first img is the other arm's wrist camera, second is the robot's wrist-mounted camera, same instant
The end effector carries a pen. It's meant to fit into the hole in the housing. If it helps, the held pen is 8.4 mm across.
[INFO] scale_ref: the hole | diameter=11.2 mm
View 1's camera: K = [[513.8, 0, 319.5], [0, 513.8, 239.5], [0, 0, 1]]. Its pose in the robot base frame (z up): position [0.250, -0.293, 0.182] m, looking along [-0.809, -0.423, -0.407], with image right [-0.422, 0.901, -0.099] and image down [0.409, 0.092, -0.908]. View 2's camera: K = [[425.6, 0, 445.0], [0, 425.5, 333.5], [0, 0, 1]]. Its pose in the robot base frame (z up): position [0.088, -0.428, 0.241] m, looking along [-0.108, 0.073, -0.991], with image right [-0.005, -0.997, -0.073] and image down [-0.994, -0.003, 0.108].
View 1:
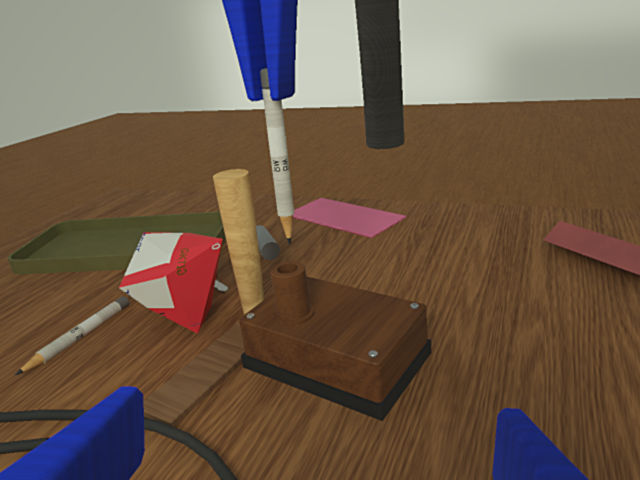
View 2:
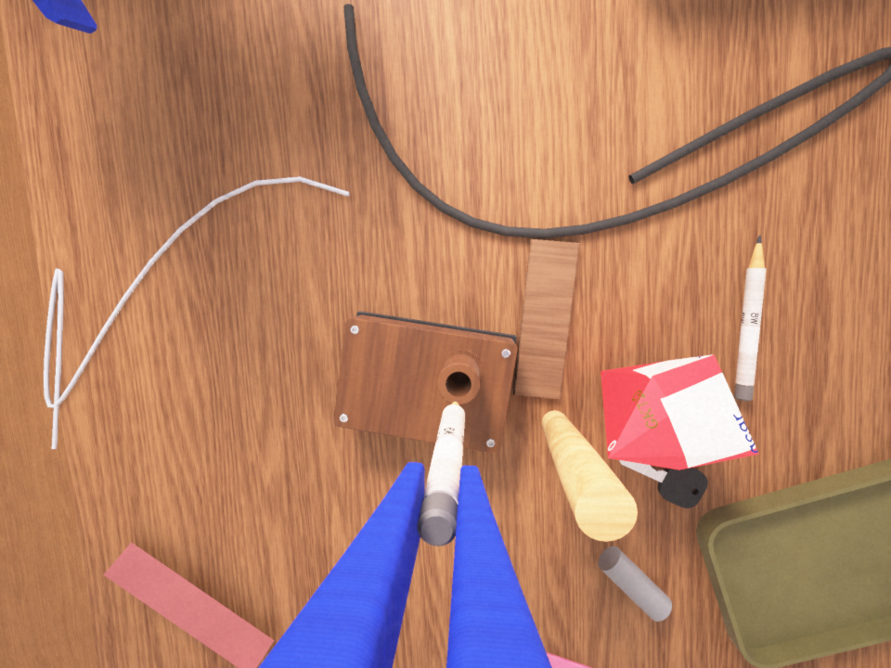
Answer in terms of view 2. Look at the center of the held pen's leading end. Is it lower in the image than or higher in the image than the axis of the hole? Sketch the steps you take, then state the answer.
Leading end at [455, 401], hole at [458, 384]
Gap along the axis ≈ 11.8 mm
Pushed straight in, it lands at [457, 394]
Its miss has a component of 10.1 px toward the bottom of the picture
Scale that way ≈ 2.26 px/mm
Offset = 10.1 / 2.26 = 4.5 mm
=> lower
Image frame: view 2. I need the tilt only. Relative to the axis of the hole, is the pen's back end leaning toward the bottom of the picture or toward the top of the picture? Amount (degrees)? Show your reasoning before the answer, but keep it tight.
Leading end at [455, 401]
50 mm back along its center line: [448, 453]
If it were straight, that would be at [447, 447]
The difference has a component of 6.1 px toward the bottom of the picture
At about 3.31 px/mm, that's 6.1 / 3.31 = 1.8 mm
Its back end leans asin(1.8 / 50) = 2° that way, so its leading end points toward the top of the picture
=> down, 2°
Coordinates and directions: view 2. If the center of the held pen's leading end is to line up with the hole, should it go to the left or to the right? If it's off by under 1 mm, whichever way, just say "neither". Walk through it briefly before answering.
Leading end at [455, 401], hole at [458, 384]
Gap along the axis ≈ 11.8 mm
Pushed straight in, it lands at [457, 394]
Its miss has a component of 1.3 px to the left
Scale that way ≈ 2.3 px/mm
Offset = 1.3 / 2.3 = 0.6 mm
=> neither
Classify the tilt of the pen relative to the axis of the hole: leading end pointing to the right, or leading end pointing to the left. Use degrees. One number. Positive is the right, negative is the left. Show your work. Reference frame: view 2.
Leading end at [455, 401]
50 mm back along its center line: [448, 453]
If it were straight, that would be at [447, 447]
The difference has a component of 0.7 px to the right
At about 3.43 px/mm, that's 0.7 / 3.43 = 0.2 mm
Its back end leans asin(0.2 / 50) = 0° that way
=> 0
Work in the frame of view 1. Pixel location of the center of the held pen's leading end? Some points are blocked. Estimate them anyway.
[289, 244]
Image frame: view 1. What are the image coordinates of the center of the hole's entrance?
[287, 268]
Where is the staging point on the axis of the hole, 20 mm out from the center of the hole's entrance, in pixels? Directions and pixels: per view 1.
[282, 233]
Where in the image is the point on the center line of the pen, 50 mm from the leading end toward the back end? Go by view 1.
[278, 149]
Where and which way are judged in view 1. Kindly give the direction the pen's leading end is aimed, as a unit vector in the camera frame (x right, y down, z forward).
[0.09, 0.92, 0.38]
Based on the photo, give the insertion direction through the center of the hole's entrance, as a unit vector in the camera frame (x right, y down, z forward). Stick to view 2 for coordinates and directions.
[0.07, -0.11, 0.99]
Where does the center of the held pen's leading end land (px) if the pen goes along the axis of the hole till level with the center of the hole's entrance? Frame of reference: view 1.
[292, 264]
